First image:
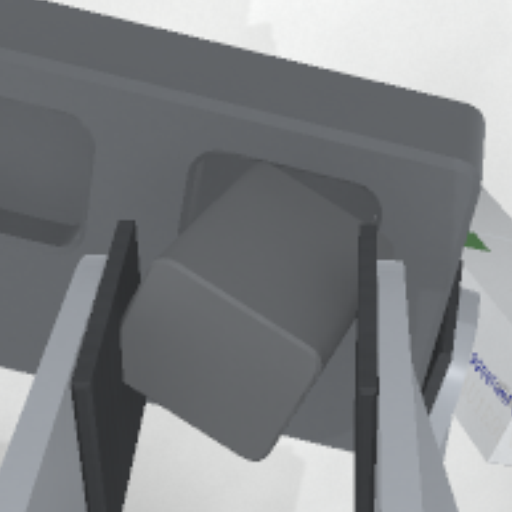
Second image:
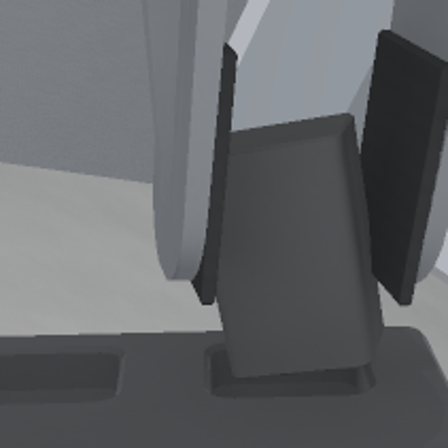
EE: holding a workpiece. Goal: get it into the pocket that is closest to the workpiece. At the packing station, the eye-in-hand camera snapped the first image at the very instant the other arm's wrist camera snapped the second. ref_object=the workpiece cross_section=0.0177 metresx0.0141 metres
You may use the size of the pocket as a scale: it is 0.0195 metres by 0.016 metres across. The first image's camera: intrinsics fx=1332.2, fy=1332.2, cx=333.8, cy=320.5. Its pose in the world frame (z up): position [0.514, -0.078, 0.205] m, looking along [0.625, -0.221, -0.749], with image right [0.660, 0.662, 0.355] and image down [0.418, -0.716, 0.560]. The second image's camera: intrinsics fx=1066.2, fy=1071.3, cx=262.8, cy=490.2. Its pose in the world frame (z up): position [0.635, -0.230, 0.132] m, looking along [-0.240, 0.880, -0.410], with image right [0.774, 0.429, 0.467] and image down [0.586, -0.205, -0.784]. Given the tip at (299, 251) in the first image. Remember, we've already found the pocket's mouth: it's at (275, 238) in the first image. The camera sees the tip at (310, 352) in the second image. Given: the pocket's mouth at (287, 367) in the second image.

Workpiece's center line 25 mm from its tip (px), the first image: (215, 356)
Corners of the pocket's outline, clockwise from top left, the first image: (198, 150), (380, 195), (348, 321), (176, 279)
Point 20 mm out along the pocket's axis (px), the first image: (242, 337)
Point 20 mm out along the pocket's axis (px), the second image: (288, 207)
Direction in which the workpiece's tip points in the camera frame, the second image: [0.19, 0.87, 0.45]
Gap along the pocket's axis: 1.8 mm
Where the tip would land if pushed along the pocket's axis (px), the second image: (309, 365)
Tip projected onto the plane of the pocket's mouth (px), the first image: (302, 243)
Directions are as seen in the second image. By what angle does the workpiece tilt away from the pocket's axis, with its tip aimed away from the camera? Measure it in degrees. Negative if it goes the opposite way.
-2
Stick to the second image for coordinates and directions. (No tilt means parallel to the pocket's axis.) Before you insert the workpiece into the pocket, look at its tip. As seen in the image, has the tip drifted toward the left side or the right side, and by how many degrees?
The right side, 11 degrees
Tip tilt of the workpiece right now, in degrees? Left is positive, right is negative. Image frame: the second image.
-11°
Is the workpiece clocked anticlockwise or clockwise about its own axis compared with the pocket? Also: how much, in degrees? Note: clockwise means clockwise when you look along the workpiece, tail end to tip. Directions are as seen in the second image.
Clockwise, 15°
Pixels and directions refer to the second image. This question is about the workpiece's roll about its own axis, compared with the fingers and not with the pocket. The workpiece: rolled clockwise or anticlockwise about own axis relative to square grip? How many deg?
Clockwise, 27°
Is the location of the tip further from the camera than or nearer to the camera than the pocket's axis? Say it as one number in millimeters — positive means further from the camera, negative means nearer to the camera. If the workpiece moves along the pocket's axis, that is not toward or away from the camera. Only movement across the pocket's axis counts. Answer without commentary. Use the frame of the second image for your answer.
0.5
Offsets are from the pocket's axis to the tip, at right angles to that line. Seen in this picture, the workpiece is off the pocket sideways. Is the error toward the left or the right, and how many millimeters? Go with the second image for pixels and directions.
Toward the right, 2.8 mm
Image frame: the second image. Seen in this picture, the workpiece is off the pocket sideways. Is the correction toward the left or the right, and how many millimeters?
Toward the left, 2.8 mm
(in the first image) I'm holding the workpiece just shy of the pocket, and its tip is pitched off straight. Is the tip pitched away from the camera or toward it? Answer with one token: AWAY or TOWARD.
AWAY
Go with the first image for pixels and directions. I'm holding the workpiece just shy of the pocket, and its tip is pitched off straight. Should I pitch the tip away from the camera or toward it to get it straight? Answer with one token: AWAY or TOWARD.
TOWARD
